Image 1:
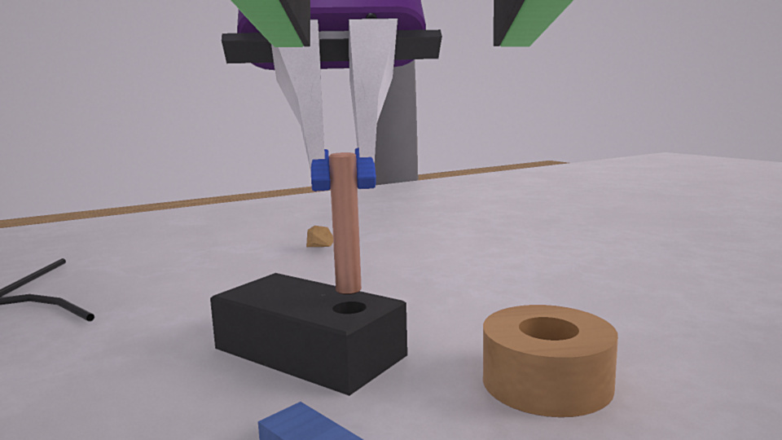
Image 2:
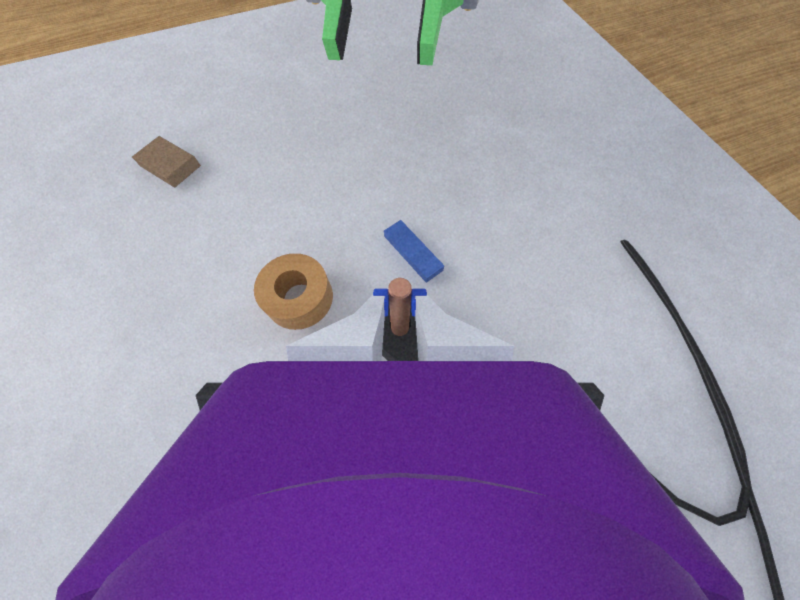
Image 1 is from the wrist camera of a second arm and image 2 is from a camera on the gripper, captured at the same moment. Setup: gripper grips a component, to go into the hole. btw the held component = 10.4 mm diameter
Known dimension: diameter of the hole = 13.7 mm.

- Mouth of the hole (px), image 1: [349, 307]
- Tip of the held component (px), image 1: [348, 290]
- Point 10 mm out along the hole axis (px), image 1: [348, 283]
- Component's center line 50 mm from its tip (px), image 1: [343, 167]
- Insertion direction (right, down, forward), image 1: [0.03, 0.98, 0.22]
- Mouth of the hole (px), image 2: [400, 322]
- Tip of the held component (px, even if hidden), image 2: [399, 327]
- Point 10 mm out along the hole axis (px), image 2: [400, 317]
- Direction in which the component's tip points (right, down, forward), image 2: [0.00, 0.40, 0.92]
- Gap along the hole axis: 5.3 mm
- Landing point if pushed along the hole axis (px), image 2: [399, 330]
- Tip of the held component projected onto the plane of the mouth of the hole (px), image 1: [349, 303]
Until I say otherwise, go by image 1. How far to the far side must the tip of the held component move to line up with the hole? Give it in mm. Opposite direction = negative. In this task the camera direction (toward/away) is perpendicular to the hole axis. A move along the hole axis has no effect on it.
-5.0
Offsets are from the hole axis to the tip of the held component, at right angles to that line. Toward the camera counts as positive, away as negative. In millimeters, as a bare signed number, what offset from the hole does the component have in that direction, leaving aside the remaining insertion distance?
-5.0
